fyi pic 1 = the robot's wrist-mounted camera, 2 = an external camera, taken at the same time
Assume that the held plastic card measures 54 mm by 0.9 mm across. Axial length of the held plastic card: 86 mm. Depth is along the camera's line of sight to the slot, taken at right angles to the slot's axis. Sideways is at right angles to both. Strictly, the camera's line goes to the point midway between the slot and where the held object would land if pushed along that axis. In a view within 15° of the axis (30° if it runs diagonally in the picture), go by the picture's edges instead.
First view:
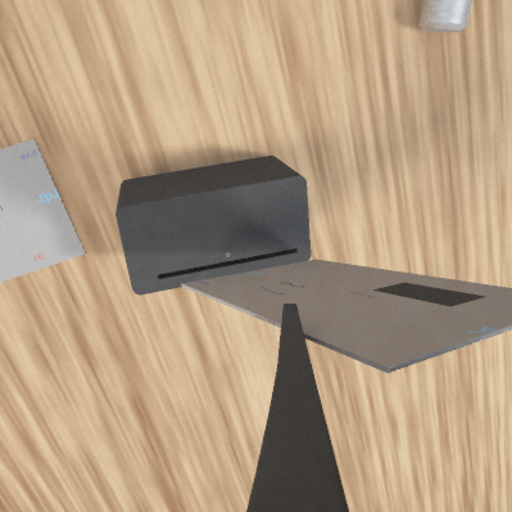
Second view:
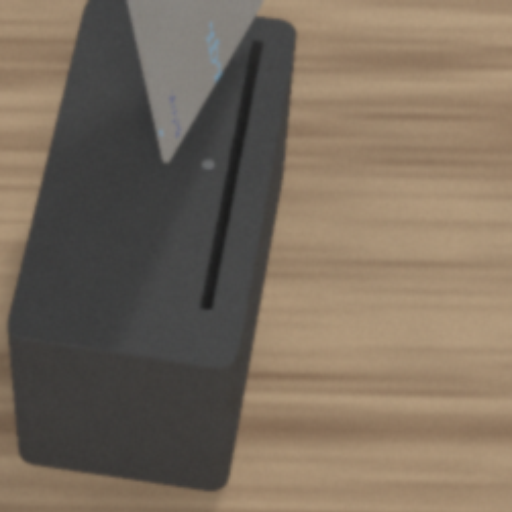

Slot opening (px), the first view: (229, 263)
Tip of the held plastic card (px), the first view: (253, 271)
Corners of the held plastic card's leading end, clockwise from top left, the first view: (185, 282), (312, 259), (313, 262), (185, 285)
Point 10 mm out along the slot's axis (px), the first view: (234, 275)
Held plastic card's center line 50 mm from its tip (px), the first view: (355, 295)
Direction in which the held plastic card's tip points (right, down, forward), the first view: [-0.43, 0.00, 0.90]
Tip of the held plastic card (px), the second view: (221, 69)
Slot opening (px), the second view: (232, 169)
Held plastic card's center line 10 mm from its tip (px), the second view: (210, 11)
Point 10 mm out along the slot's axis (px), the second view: (235, 129)
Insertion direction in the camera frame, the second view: [0.01, 0.48, 0.88]
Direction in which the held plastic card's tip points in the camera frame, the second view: [0.21, 0.75, 0.62]
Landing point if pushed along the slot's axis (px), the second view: (218, 136)
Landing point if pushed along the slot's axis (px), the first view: (243, 252)
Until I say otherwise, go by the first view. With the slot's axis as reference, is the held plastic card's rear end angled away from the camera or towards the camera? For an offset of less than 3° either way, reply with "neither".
Towards
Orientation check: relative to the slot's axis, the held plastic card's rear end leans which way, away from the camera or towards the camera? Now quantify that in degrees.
Towards, 10°
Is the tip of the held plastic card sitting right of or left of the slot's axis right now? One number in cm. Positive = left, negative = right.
-0.69
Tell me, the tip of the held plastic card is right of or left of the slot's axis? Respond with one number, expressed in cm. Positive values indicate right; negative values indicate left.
0.69
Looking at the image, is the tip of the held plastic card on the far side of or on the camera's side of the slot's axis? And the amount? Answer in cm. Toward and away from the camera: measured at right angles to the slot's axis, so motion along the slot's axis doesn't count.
Camera's side, 0.14 cm
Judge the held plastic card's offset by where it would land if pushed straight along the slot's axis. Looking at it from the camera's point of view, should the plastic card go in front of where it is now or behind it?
behind
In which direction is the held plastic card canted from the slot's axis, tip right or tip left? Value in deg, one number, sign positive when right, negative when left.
-22
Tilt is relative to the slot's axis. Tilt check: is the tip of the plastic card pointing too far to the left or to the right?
left
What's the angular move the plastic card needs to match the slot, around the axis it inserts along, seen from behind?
7 degrees counterclockwise
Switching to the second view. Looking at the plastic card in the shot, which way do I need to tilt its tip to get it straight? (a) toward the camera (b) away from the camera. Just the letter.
b
